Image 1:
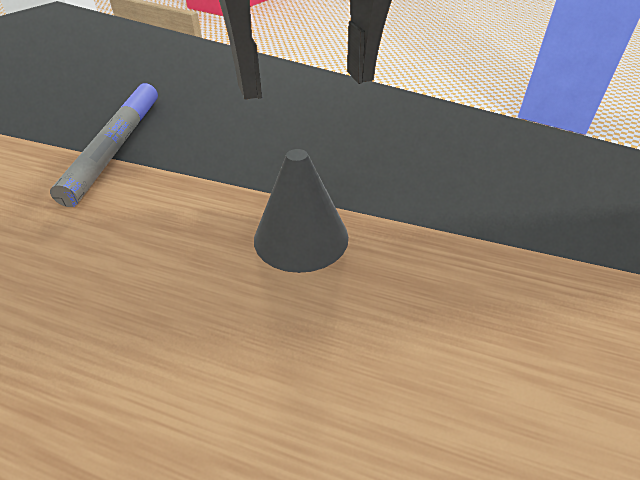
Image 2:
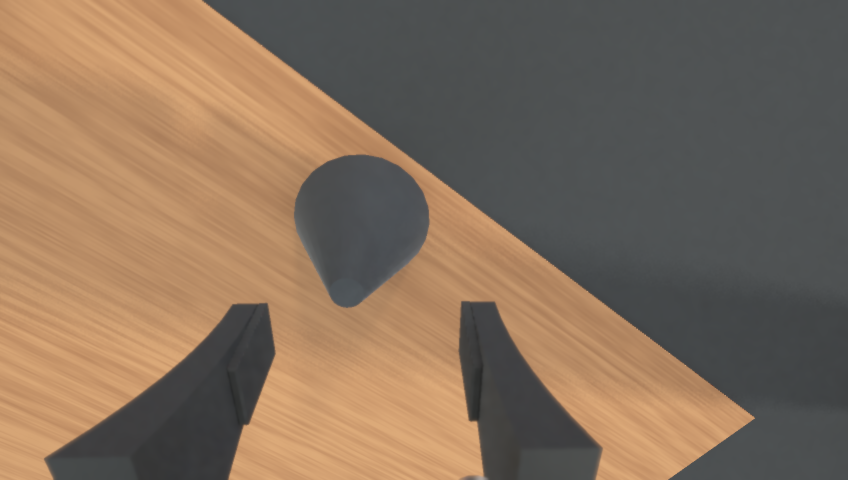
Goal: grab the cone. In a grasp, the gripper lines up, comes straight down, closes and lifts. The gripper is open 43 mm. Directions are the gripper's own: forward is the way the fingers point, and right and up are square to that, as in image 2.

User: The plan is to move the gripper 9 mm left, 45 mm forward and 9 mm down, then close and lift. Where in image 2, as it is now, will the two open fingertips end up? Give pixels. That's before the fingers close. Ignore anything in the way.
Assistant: [283, 266] and [418, 265]

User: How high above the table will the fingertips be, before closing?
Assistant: 37 mm

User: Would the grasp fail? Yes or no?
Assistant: No

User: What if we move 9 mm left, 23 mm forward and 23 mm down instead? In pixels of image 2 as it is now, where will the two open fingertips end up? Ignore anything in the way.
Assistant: [270, 345] and [418, 344]

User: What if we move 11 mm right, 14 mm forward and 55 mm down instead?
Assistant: [342, 446] and [482, 443]

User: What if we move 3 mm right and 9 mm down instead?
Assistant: [290, 358] and [470, 356]
